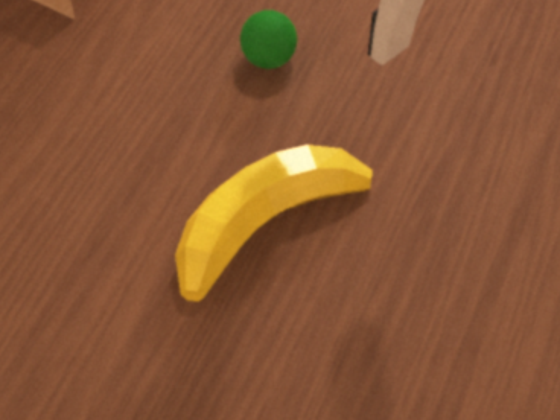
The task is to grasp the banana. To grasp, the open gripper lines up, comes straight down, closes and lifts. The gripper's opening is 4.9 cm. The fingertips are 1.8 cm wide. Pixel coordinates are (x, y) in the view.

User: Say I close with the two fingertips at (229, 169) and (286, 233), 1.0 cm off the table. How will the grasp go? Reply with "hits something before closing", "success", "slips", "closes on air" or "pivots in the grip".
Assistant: success
